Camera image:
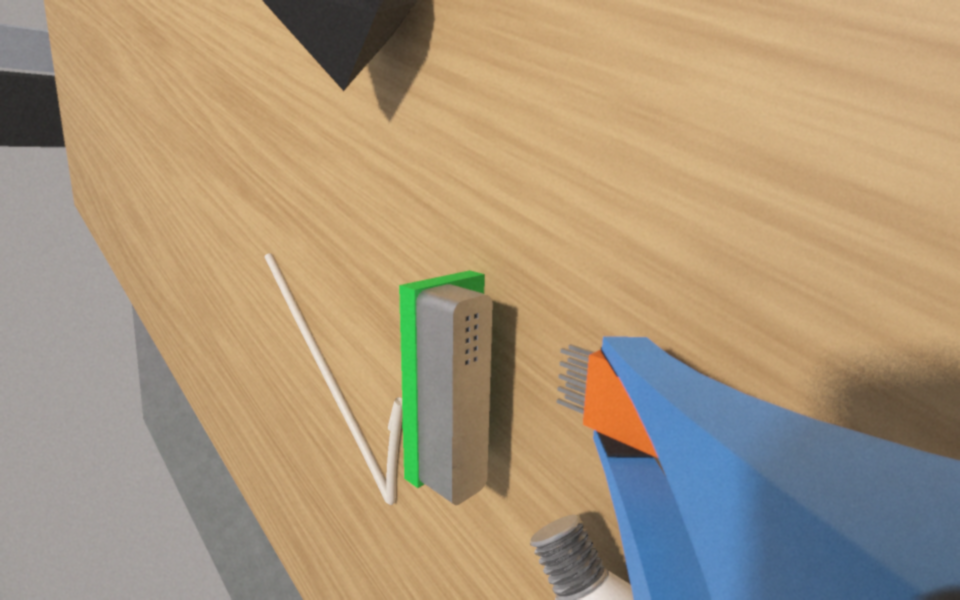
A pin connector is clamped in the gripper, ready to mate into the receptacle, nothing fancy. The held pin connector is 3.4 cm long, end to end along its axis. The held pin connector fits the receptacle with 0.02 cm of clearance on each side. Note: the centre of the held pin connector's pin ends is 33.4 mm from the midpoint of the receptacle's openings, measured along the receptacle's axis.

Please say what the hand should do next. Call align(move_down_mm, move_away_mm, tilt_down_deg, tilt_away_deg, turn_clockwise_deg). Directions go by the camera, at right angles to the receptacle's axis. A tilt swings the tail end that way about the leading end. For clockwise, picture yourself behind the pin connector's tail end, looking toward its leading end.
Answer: align(0.1, 0.0, 0, 0, 0)

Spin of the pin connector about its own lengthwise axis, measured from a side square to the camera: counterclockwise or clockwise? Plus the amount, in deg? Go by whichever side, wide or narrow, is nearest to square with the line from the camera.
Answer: 28° counterclockwise

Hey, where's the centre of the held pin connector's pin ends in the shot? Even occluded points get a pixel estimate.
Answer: (563, 373)

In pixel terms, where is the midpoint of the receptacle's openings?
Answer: (471, 339)

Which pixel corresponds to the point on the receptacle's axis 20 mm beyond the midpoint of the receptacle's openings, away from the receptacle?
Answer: (523, 359)

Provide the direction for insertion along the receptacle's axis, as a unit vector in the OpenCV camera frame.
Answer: [-0.72, -0.22, 0.66]

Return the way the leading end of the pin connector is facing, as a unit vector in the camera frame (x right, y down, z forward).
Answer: [-0.72, -0.22, 0.66]

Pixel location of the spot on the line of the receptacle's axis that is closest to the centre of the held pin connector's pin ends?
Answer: (563, 374)

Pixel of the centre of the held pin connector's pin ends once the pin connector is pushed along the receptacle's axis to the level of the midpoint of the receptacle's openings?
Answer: (471, 339)
